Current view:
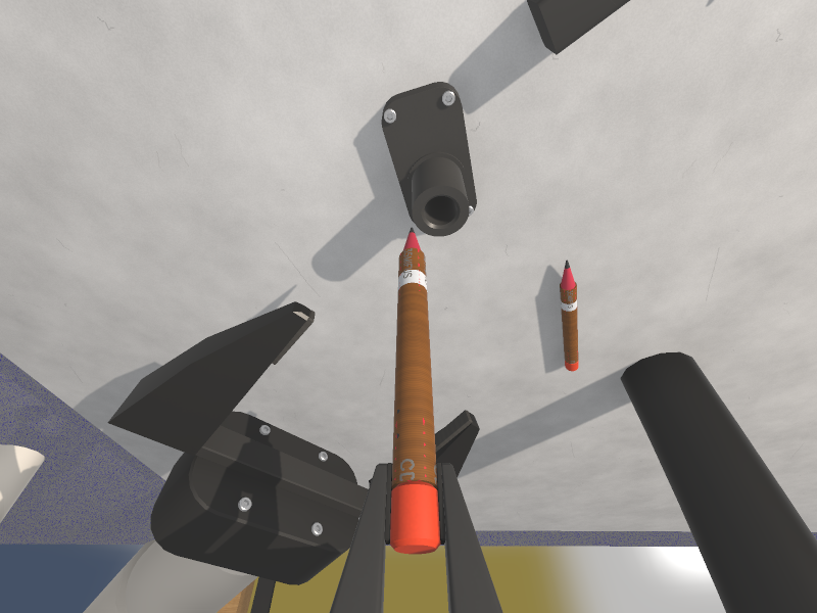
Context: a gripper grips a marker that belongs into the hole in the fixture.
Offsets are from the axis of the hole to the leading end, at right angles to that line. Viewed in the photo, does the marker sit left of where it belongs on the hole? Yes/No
Yes

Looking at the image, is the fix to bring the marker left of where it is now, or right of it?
The fix is to bring it right.

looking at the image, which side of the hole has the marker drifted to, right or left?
left

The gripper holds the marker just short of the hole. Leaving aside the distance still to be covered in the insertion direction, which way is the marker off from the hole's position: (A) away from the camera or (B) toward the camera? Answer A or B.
A

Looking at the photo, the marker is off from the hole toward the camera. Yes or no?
No
